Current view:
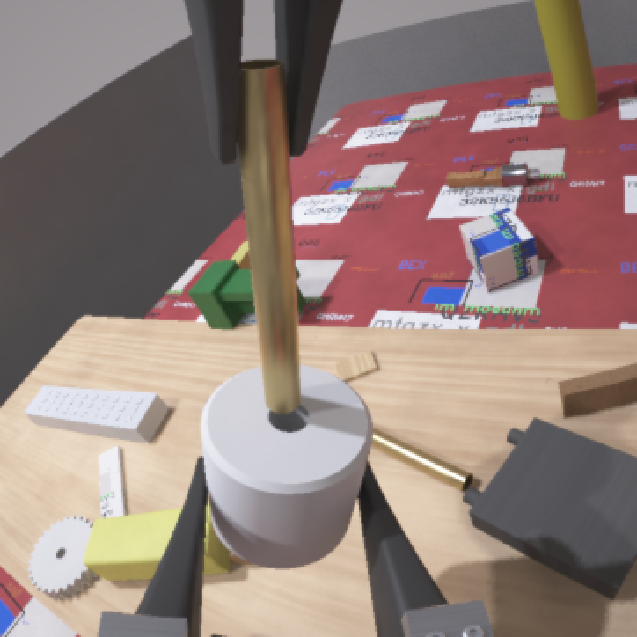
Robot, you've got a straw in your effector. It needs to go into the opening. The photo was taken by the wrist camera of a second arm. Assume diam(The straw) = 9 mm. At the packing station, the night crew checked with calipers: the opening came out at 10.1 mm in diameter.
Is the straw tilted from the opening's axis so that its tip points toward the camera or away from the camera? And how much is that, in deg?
Away, 2°
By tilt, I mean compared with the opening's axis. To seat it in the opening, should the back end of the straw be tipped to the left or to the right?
right
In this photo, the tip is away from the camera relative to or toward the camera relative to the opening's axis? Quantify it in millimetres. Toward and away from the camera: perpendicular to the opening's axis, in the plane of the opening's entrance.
Away, 4.1 mm
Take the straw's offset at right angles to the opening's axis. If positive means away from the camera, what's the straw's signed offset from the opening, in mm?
+4.1 mm
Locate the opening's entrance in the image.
x=288, y=416
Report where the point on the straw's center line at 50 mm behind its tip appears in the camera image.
x=269, y=220
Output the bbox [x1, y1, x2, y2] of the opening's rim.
[268, 401, 309, 432]
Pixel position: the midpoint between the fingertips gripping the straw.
x=258, y=155
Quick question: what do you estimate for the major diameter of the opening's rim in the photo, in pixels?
41 px
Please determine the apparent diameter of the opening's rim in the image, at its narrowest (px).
31 px
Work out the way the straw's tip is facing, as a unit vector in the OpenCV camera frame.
[0.08, 0.82, 0.57]
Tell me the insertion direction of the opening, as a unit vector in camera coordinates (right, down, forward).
[-0.01, 0.84, 0.54]
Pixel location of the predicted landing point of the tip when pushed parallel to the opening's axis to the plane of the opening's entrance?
x=282, y=404
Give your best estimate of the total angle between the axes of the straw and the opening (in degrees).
5°
